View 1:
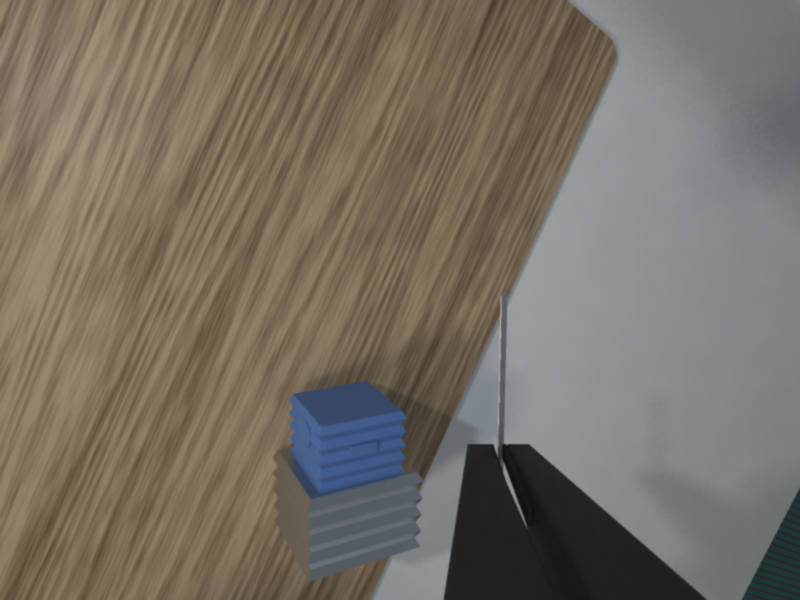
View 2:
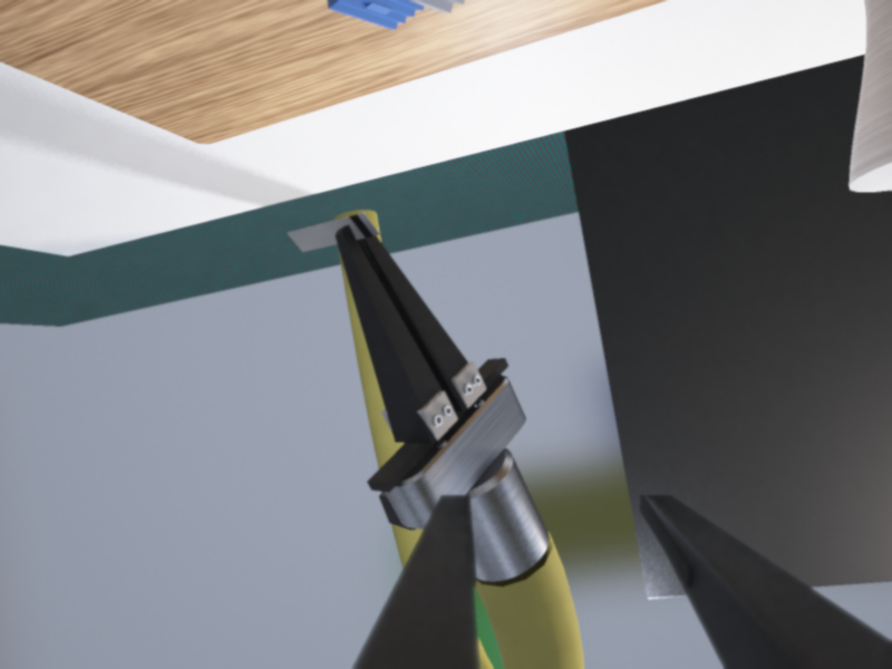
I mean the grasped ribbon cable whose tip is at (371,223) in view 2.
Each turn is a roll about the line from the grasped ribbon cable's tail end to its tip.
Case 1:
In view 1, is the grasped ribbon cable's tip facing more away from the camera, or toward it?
Away
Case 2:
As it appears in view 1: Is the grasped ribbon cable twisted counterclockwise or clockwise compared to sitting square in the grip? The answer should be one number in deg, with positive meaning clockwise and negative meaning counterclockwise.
16
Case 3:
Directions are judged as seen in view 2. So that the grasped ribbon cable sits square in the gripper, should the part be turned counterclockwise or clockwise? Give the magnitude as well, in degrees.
16 degrees clockwise
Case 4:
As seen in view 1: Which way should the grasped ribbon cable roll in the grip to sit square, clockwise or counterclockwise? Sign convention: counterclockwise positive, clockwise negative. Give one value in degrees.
16
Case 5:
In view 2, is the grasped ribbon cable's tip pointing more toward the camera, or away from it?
Toward
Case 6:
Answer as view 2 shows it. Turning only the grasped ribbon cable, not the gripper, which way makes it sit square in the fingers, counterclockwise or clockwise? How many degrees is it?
16 degrees clockwise
